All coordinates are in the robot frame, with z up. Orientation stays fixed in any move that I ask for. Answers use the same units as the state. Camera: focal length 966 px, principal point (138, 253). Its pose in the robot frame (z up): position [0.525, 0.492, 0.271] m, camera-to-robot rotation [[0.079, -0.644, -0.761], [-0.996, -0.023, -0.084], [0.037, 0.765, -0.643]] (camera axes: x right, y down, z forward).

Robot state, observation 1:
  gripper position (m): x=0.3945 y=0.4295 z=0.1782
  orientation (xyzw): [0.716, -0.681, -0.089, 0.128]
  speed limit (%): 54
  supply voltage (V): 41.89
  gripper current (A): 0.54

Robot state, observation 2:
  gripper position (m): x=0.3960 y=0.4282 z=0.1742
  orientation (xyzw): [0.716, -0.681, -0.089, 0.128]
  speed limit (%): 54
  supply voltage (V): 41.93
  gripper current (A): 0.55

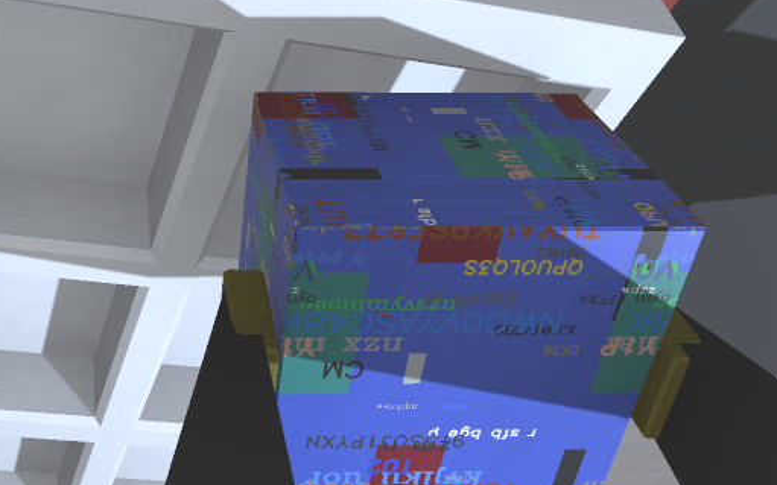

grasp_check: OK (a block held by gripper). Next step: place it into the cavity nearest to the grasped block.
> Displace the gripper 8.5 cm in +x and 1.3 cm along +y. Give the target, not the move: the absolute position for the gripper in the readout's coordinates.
x=0.4810 y=0.4412 z=0.1742

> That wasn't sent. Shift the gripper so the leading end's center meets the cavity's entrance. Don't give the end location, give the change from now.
x=-0.0001 y=-0.0015 z=-0.0117
